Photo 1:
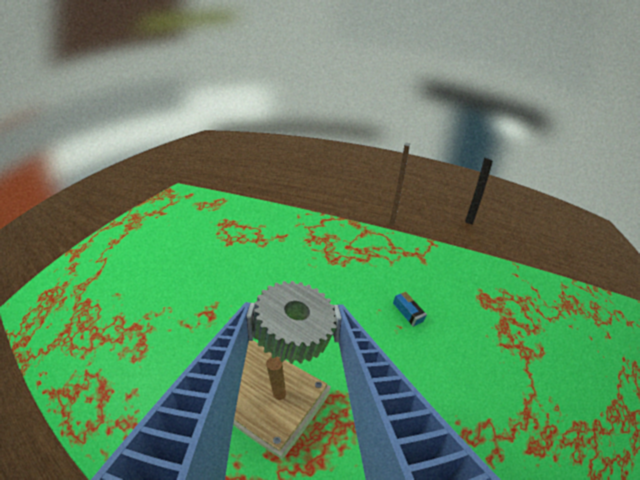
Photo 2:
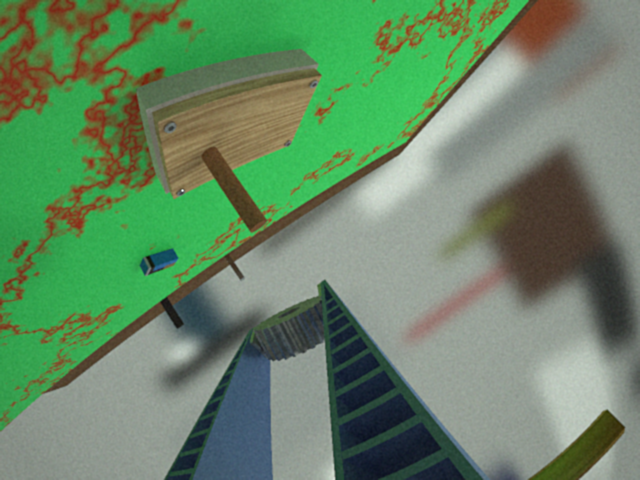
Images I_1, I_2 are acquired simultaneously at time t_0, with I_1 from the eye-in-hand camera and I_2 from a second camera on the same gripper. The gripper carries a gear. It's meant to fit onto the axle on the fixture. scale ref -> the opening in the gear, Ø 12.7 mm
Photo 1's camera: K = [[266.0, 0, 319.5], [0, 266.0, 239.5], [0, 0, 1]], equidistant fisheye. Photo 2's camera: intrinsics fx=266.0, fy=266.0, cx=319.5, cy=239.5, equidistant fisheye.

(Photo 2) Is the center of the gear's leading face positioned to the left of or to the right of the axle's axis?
Left
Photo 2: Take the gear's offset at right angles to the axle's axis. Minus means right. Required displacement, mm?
-14 mm
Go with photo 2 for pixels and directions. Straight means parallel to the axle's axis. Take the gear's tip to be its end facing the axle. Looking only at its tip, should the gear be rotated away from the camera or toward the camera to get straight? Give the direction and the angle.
Away from the camera, 3.4°
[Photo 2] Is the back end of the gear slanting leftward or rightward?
It slants leftward.
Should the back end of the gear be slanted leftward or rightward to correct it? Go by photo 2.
It should be slanted rightward.
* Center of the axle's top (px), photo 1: (274, 363)
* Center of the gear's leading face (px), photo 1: (291, 330)
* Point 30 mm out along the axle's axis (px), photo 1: (270, 338)
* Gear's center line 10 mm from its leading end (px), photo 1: (294, 318)
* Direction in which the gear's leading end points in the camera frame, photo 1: [-0.25, 0.81, 0.53]
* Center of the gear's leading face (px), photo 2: (289, 312)
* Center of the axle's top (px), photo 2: (258, 226)
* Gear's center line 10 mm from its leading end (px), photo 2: (297, 329)
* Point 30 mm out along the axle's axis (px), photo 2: (292, 272)
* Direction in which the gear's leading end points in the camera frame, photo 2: [-0.43, -0.90, 0.06]
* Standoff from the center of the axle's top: 45 mm
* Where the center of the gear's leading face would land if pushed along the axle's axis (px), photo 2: (237, 240)
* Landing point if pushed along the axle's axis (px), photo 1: (293, 370)
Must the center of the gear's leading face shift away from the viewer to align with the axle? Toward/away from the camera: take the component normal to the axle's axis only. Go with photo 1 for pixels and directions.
Yes
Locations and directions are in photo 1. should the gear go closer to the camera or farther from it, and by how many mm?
farther from the camera, 7 mm
